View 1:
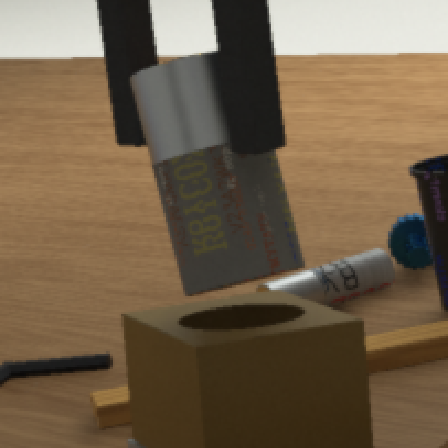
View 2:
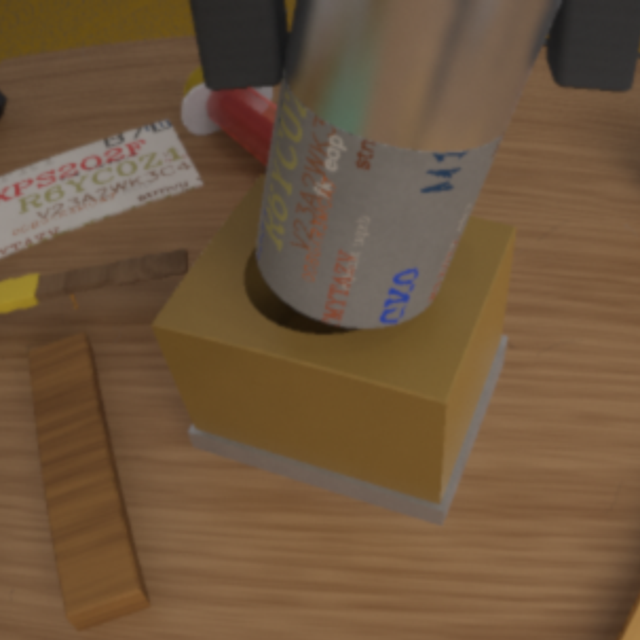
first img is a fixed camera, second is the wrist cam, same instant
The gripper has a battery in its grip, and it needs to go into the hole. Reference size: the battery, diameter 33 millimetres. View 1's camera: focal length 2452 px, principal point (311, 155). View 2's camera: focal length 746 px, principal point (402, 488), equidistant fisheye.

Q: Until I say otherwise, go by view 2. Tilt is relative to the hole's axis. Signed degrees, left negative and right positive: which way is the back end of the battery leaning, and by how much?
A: +15°
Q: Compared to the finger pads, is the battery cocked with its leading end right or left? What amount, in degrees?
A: Left, 15°
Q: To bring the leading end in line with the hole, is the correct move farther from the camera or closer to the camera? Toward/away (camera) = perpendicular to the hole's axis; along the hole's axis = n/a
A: Farther
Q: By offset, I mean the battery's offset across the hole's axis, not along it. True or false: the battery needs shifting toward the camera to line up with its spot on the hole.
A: False
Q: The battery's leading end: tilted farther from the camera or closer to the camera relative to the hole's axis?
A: Farther
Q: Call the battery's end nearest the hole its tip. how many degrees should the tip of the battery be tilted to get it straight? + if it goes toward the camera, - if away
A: +2°
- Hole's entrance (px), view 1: (241, 316)
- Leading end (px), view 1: (245, 282)
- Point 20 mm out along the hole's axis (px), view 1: (235, 242)
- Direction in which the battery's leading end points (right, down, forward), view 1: [0.25, 0.97, -0.06]
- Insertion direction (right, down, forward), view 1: [0.08, 0.99, 0.13]
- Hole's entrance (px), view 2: (332, 266)
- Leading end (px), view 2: (349, 257)
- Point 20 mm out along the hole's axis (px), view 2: (322, 183)
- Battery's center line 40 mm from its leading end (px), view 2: (405, 62)
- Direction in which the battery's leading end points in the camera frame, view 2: [-0.24, 0.47, 0.85]
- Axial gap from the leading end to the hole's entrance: 7.8 mm
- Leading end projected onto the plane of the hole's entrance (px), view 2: (352, 288)
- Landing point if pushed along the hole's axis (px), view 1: (247, 311)
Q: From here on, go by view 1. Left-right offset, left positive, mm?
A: -1.8 mm
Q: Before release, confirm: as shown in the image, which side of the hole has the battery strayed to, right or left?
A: Right
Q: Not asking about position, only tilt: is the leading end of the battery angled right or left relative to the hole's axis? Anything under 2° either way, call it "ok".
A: Right
